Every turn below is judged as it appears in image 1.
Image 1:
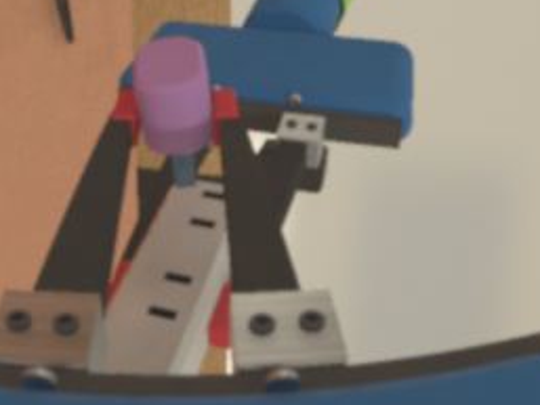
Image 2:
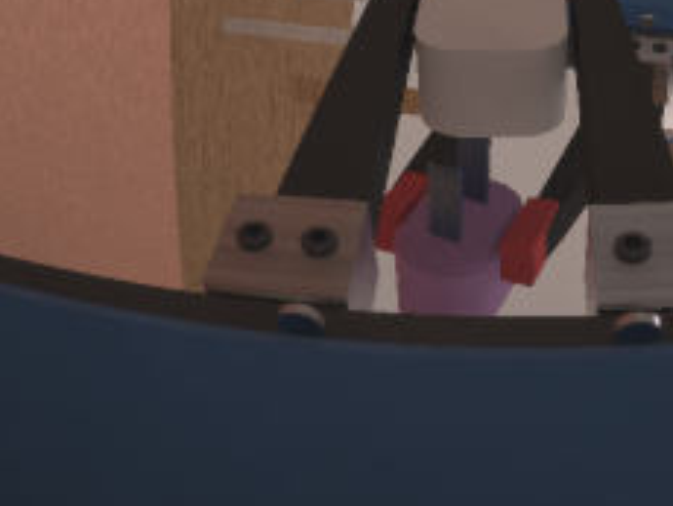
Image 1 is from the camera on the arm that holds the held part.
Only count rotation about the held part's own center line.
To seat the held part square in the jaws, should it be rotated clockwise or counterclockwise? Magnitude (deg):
Clockwise, 4°
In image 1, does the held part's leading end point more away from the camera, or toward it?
Away
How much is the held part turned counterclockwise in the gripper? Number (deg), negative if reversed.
+4
